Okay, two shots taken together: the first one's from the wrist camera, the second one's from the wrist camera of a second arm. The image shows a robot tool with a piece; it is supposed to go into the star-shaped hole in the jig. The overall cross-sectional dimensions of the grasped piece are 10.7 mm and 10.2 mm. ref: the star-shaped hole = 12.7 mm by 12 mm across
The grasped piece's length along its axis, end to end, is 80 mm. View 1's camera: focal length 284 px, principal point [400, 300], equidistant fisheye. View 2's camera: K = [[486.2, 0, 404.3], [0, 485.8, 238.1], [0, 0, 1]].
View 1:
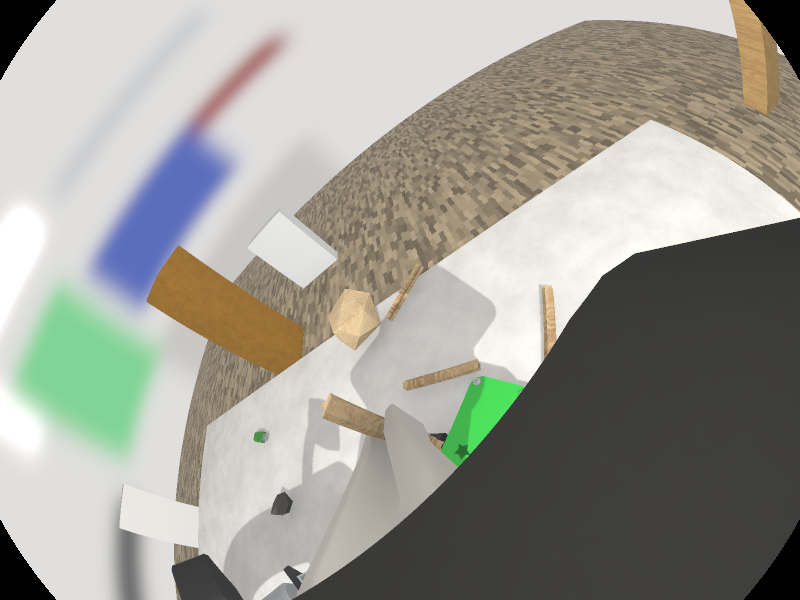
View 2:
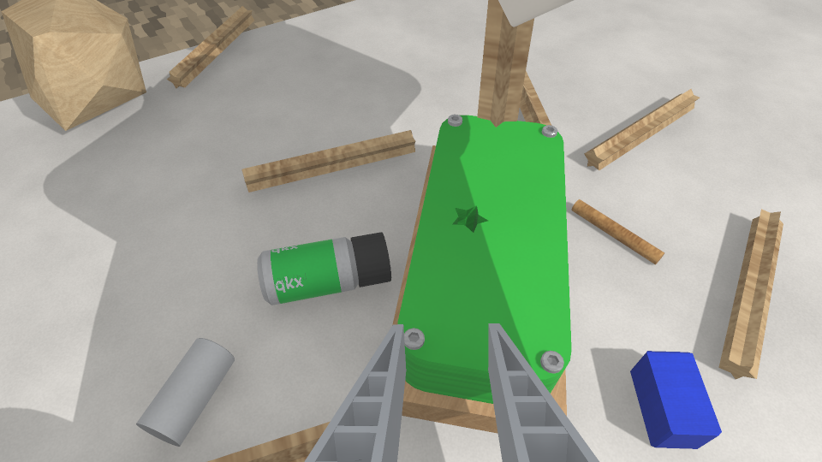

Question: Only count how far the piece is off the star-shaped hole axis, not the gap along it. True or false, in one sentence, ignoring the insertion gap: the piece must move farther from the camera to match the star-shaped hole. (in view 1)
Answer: True, it must move farther from the camera.

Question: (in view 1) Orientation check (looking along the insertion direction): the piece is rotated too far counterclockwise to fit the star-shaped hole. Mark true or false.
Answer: False

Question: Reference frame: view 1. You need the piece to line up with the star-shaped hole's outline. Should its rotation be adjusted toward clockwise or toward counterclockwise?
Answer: It should be adjusted toward counterclockwise.

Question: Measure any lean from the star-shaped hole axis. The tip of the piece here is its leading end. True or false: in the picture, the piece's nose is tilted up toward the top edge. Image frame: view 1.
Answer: False

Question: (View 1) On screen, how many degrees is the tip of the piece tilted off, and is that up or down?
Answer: 3°, down

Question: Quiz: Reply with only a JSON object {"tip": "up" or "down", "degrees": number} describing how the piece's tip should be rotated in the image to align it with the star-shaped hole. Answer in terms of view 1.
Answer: {"tip": "up", "degrees": 3}

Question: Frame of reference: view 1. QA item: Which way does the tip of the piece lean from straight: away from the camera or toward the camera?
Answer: The tip leans 2° toward the camera.

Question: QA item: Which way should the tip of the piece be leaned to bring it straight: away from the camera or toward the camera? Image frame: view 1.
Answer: The tip should be leaned 2° away from the camera.
